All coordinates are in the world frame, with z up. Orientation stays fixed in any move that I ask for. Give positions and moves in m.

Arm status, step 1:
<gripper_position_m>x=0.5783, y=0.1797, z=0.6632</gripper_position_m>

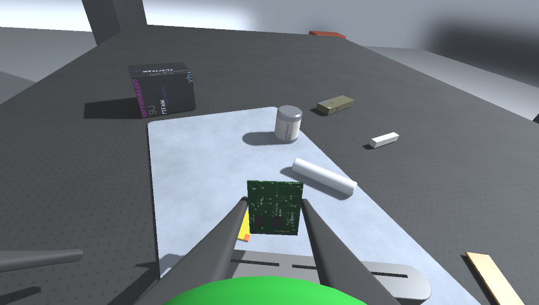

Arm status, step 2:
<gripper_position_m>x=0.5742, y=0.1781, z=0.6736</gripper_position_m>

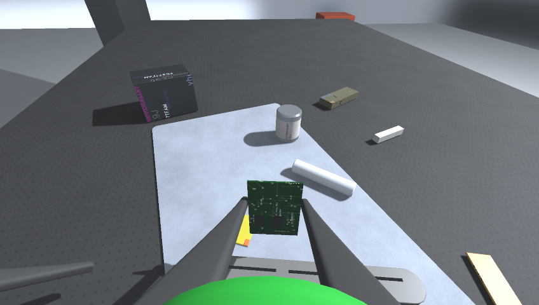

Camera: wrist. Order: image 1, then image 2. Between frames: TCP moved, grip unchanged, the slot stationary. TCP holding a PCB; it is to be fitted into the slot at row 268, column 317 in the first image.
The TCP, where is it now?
x=0.5742, y=0.1781, z=0.6736

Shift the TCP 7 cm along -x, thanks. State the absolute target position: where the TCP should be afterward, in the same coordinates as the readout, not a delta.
x=0.5042, y=0.1781, z=0.6736
